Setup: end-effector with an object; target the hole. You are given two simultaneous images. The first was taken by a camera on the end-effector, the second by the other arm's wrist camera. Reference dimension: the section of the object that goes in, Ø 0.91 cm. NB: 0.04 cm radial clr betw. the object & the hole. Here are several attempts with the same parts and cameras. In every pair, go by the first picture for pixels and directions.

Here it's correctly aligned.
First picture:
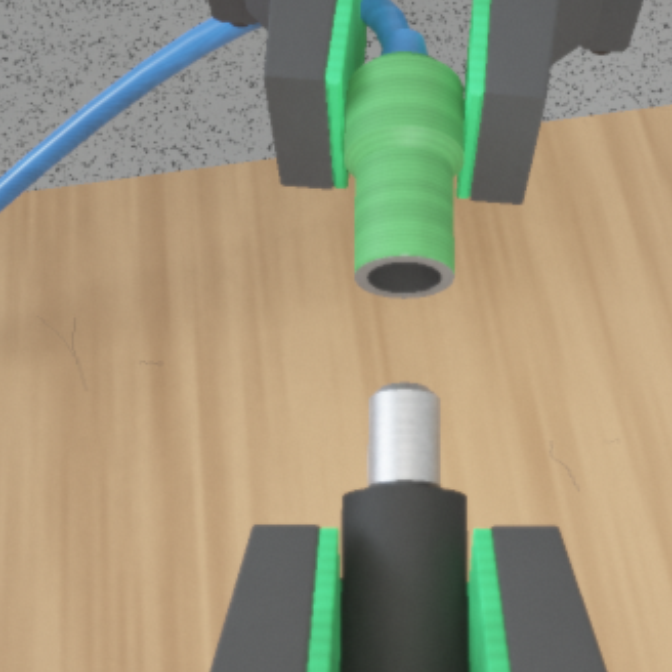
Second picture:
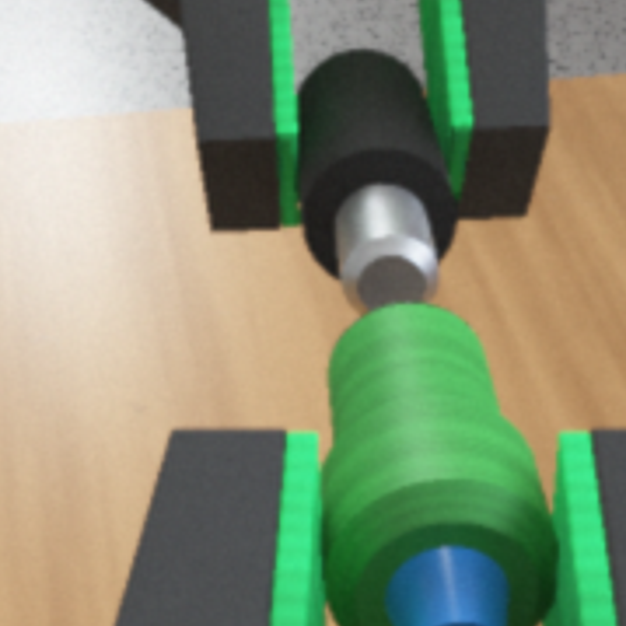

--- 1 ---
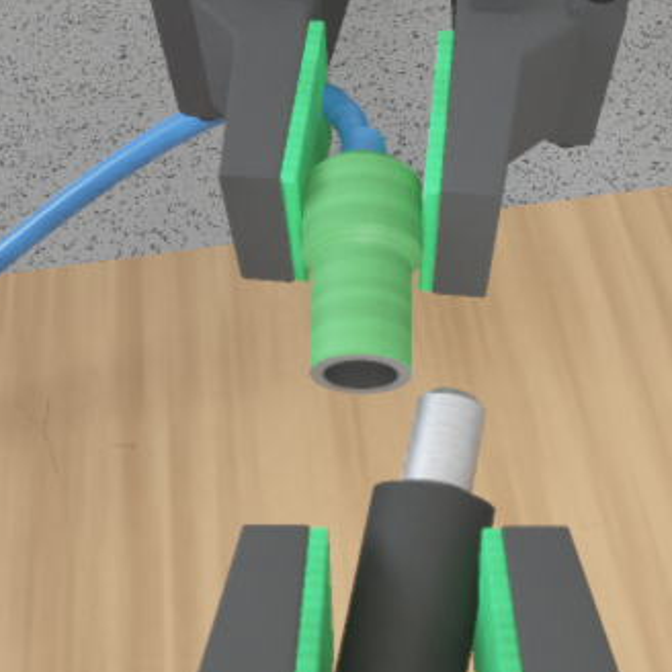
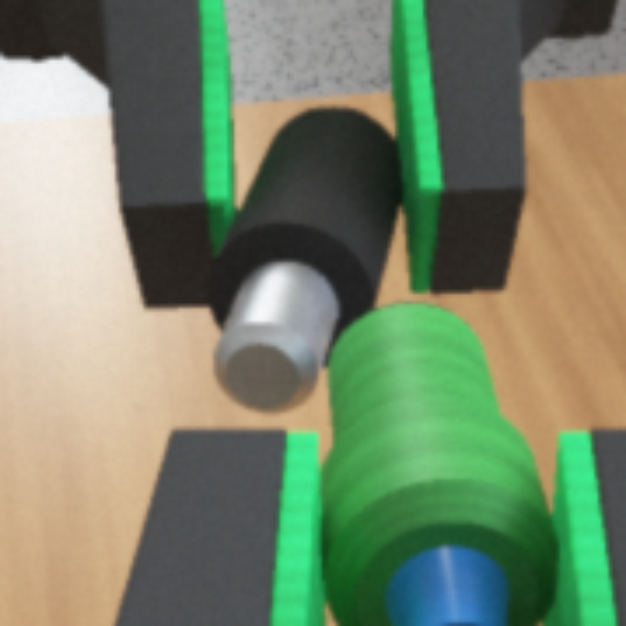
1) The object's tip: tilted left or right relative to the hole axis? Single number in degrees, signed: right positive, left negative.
11
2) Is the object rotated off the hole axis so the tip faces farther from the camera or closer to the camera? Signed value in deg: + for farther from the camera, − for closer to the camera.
0

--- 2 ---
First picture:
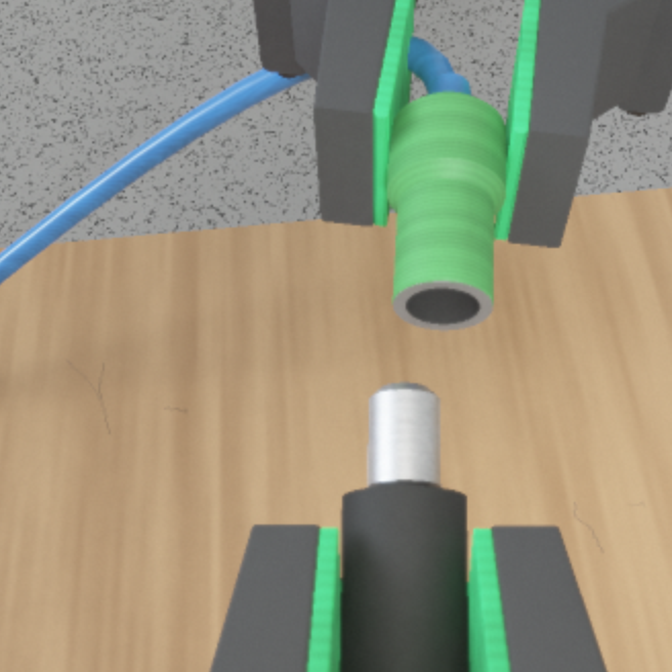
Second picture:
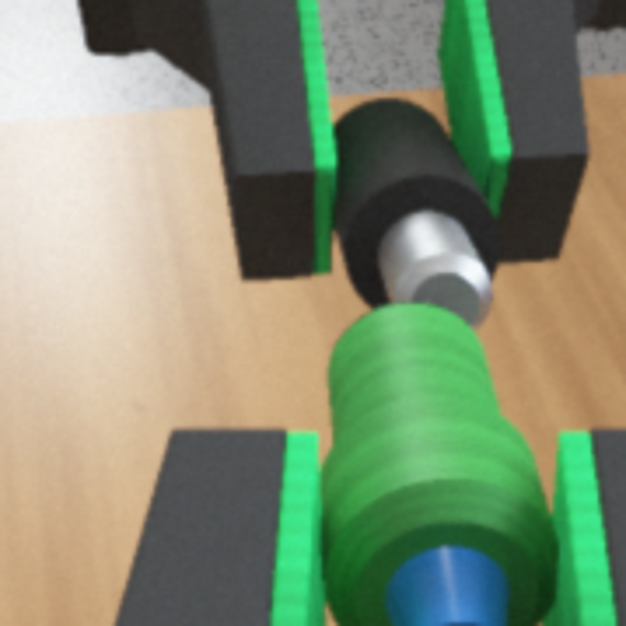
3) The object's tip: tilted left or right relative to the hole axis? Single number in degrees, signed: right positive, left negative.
-2
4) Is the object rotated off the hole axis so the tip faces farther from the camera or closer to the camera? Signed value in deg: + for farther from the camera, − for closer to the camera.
-6
